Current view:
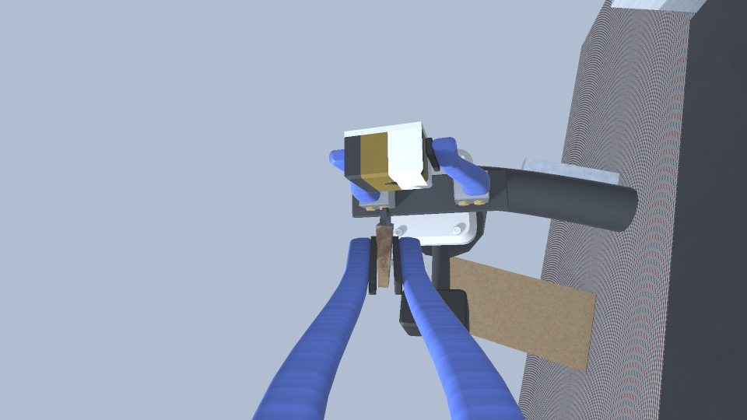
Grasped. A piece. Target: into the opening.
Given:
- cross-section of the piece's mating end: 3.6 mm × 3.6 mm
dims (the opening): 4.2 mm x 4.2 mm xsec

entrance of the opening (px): x=391, y=183
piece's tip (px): x=385, y=207
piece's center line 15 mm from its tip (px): x=384, y=250
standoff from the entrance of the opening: 7.6 mm
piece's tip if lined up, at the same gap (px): x=391, y=205

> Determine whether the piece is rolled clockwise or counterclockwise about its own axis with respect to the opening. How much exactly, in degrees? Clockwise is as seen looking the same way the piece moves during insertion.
Unclear from this view: somewhere between 31° clockwise and 14° counterclockwise. I'd look again from closer, or from another side.

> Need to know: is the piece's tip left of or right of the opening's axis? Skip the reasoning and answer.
left

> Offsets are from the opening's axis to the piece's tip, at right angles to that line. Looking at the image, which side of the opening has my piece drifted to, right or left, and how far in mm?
Left, 2.1 mm

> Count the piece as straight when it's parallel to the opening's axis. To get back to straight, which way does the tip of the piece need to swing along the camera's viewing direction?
Away from the camera

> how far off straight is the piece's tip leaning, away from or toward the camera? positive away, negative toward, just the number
-14°

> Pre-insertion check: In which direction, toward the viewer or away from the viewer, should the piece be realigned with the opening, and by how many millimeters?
Toward the viewer, 4.0 mm

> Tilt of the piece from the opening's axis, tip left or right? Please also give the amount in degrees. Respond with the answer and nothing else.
2° right

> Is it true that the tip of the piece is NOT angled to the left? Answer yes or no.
yes
